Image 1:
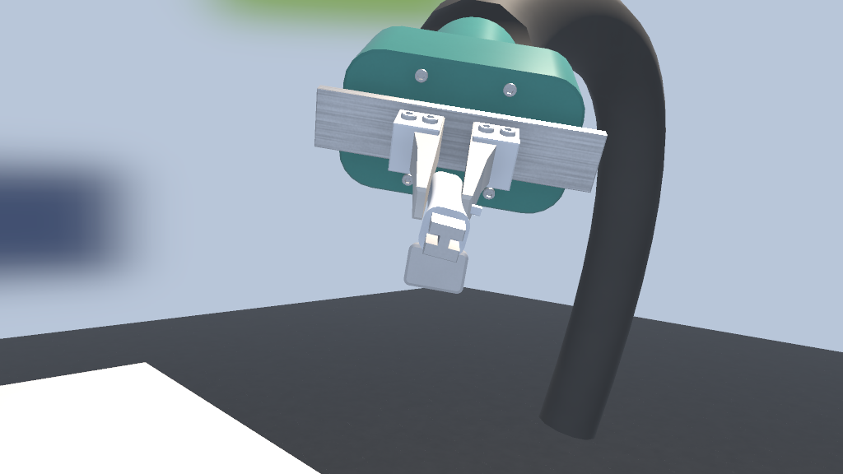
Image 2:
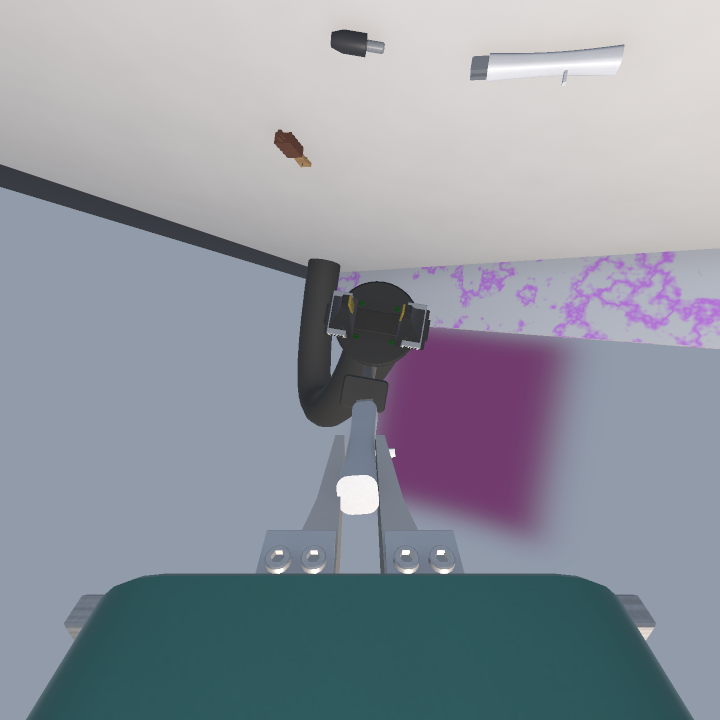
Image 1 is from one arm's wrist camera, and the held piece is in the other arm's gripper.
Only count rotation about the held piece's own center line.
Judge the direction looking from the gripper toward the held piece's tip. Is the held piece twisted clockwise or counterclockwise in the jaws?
Counterclockwise
